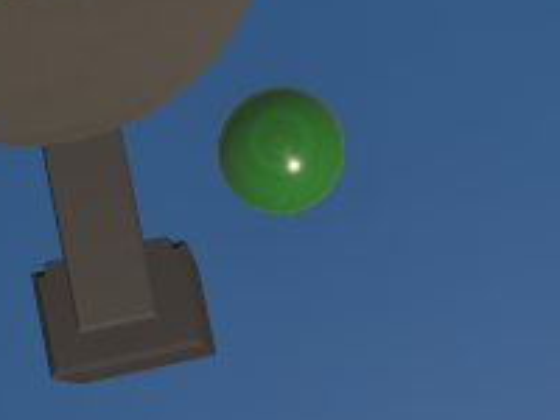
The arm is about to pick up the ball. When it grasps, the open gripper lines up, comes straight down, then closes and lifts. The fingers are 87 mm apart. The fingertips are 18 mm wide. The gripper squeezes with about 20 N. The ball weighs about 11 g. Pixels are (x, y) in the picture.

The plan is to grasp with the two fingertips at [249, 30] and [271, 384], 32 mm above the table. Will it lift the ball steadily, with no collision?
No.
